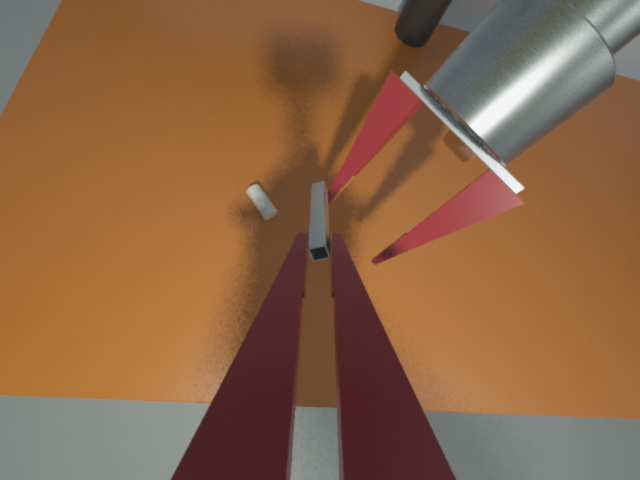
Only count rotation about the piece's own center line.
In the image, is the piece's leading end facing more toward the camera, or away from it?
Away
